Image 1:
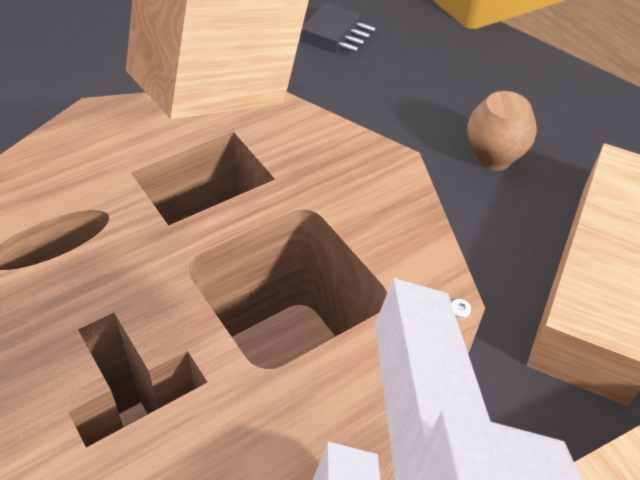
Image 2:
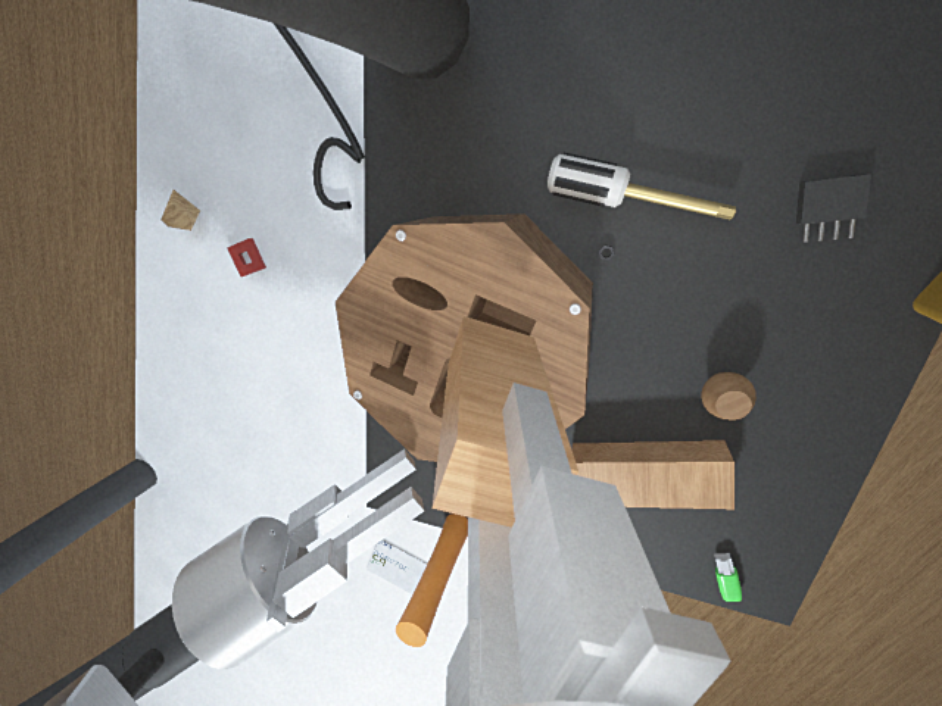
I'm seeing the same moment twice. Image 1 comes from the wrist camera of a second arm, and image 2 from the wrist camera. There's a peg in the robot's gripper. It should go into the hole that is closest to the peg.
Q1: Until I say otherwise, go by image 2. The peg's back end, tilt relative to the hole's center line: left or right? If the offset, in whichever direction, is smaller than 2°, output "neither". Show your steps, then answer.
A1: Tip at [490, 349]
50 mm back along its center line: [494, 392]
If it were straight, that would be at [466, 386]
The difference has a component of 27.9 px right
At about 2.07 px/mm, that's 27.9 / 2.07 = 13.5 mm
Its back end leans asin(13.5 / 50) = 16° that way, so its tip points left
Final answer: right
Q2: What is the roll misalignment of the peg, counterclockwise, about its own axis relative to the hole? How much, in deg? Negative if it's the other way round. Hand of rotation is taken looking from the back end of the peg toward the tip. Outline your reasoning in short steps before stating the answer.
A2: Across its tip, its midline runs from [456, 339] to [524, 359]
Matched to the hole, that would run from [456, 338] to [524, 360]
So it's rolled about 2° counterclockwise
Final answer: 2
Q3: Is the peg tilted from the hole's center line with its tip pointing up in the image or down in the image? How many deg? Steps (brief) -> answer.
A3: Tip at [490, 349]
50 mm back along its center line: [494, 392]
If it were straight, that would be at [466, 386]
The difference has a component of 5.0 px down in the image
At about 1.92 px/mm, that's 5.0 / 1.92 = 2.6 mm
Its back end leans asin(2.6 / 50) = 3° that way, so its tip points up in the image
Final answer: up, 3°
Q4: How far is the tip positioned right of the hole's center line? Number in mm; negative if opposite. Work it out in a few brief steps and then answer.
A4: Tip at [490, 349], hole at [497, 328]
Gap along the axis ≈ 37.1 mm
Pushed straight in, it lands at [504, 330]
Its miss has a component of 6.8 px right
Scale that way ≈ 1.52 px/mm
Offset = 6.8 / 1.52 = 4.5 mm
Final answer: 4.5
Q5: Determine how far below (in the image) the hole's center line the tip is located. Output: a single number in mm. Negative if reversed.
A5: 1.2
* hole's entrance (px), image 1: [203, 175]
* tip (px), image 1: [206, 87]
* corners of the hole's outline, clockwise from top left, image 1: [130, 172], [233, 131], [275, 179], [168, 225]
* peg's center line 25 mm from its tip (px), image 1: [218, 13]
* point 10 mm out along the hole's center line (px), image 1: [200, 155]
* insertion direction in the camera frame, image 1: [-0.04, 0.65, 0.76]
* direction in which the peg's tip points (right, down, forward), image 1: [-0.24, 0.76, 0.60]
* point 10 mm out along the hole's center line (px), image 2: [494, 332]
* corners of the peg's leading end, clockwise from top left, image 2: [463, 316], [534, 337], [516, 381], [448, 362]
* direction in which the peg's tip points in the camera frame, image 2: [0.00, -0.41, 0.91]
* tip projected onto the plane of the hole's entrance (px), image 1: [213, 170]
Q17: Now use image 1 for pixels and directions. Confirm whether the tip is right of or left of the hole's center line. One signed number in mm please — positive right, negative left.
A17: 4.1
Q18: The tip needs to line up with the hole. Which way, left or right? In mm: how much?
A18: left, 4.1 mm
